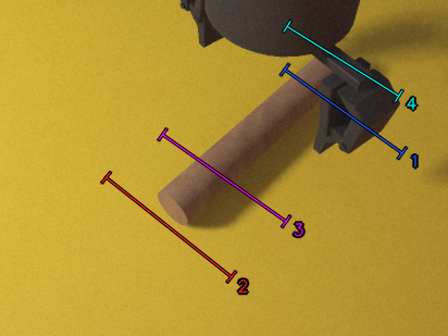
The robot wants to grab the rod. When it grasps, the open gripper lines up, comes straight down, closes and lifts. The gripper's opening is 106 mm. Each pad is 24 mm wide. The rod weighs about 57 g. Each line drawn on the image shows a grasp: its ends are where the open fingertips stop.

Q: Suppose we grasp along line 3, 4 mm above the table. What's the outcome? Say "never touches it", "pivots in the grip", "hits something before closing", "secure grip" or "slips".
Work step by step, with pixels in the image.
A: Open fingertips: (162, 134) and (286, 221)
Way in: clear.
The fingers overlap it by 23 mm from their tips.
Width at the pads: 27 mm
Once gripped, the pads press on it head-on.
Weight: about 57 g
Center of mass: (260, 130), 41 mm horizontally from the middle of where it's gripped
The pads can hold that.
Answer: secure grip
